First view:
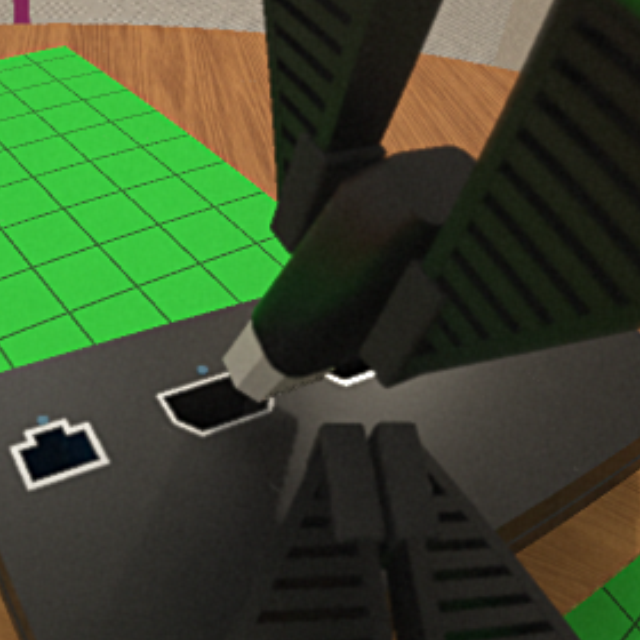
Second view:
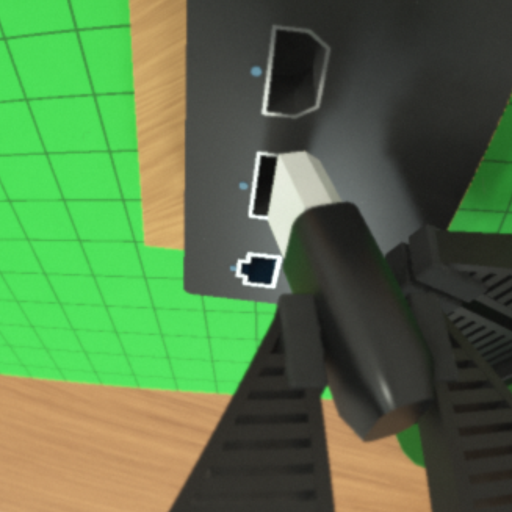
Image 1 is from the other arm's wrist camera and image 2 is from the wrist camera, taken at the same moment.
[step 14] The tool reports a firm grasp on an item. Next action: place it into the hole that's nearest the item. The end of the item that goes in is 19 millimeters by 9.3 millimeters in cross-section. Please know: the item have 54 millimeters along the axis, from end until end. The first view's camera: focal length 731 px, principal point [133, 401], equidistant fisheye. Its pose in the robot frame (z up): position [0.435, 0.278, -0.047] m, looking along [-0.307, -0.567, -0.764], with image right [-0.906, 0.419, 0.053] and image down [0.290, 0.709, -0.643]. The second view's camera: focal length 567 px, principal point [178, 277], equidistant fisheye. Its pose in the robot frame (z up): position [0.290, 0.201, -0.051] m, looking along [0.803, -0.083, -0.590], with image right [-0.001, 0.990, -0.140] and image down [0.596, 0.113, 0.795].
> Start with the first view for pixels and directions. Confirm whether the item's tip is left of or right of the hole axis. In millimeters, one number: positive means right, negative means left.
8.3

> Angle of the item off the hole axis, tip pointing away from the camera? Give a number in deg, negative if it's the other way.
15.5

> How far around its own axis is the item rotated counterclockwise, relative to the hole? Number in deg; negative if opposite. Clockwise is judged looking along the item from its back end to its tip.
0.0

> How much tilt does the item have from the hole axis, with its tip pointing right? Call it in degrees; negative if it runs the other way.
-13.1

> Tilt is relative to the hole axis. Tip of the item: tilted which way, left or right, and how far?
13.1° to the left

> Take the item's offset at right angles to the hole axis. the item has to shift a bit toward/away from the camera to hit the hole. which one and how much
toward, 4.1 mm

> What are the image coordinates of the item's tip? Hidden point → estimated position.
[279, 368]

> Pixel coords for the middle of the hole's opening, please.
[222, 400]

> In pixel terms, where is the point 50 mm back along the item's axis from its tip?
[427, 202]

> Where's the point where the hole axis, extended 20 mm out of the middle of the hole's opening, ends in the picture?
[240, 319]

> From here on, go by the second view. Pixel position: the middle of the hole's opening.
[276, 188]

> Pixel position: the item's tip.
[293, 184]

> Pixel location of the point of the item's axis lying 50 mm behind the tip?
[388, 398]

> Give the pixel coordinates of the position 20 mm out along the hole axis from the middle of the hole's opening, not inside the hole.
[274, 255]

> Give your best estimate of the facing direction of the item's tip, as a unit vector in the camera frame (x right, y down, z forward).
[-0.21, -0.79, 0.58]

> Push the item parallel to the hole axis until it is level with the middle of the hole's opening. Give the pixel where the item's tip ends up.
[293, 161]

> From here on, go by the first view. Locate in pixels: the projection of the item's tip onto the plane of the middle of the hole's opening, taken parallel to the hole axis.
[271, 396]

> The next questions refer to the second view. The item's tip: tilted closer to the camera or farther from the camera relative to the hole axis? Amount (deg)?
closer, 2.9 deg

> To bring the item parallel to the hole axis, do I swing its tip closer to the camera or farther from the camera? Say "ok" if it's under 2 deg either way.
farther

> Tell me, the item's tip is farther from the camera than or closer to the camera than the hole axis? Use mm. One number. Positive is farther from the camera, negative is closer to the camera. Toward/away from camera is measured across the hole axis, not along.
-8.5

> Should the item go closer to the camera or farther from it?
Farther
